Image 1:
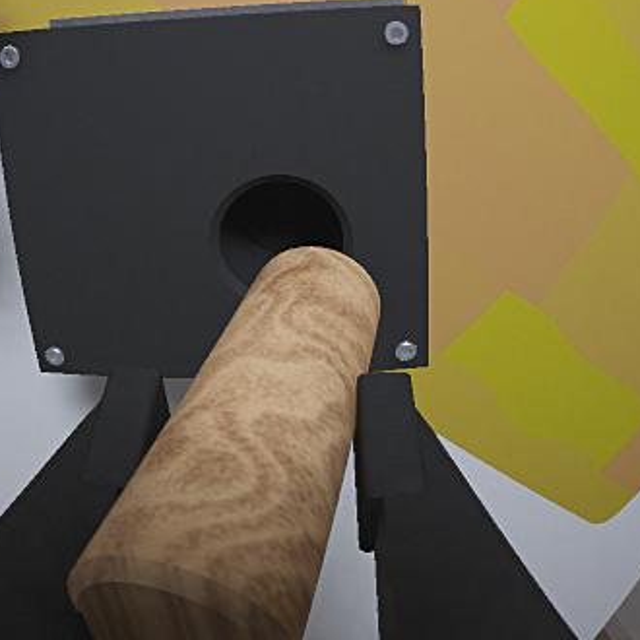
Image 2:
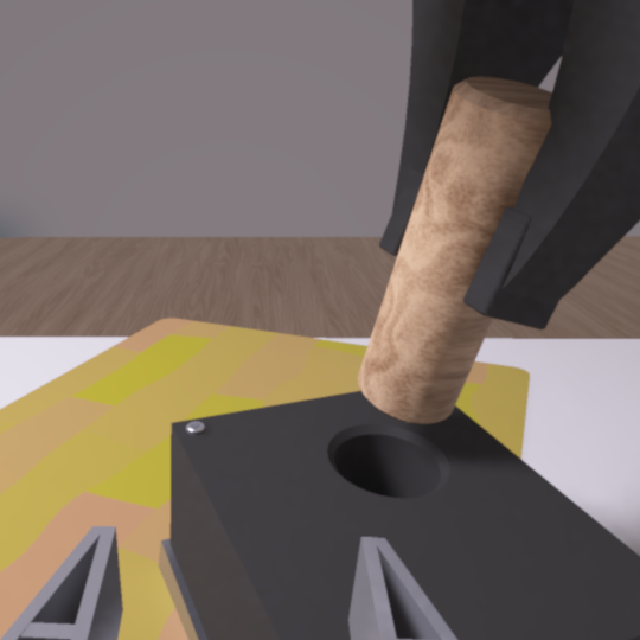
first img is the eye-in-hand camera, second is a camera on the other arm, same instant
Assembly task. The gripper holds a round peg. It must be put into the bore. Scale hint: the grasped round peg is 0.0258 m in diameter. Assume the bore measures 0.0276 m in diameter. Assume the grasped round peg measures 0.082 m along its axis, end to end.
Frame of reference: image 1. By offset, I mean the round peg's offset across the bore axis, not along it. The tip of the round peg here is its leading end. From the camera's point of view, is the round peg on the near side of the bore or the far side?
The far side.
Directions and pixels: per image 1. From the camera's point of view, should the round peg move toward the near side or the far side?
Toward the near side.
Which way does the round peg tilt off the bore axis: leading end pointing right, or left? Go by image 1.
right
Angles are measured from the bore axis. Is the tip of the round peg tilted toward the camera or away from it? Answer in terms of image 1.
toward
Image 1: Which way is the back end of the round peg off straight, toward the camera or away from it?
Away from the camera, by 4.3°.
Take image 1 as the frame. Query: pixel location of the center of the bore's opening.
(280, 243)
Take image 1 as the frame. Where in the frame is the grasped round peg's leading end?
(317, 300)
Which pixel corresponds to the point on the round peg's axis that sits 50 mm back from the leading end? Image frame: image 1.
(251, 463)
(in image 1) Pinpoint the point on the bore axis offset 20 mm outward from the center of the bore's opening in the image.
(276, 280)
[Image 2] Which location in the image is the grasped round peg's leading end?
(403, 395)
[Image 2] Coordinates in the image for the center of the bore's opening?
(387, 458)
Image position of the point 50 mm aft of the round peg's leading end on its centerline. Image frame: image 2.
(466, 230)
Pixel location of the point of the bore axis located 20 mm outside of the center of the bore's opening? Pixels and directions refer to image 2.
(397, 392)
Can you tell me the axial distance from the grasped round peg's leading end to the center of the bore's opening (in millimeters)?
13.4 mm
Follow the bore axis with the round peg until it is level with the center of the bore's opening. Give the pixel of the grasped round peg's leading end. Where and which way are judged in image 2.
(396, 437)
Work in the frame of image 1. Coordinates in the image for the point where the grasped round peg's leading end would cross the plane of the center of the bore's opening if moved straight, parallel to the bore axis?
(317, 274)
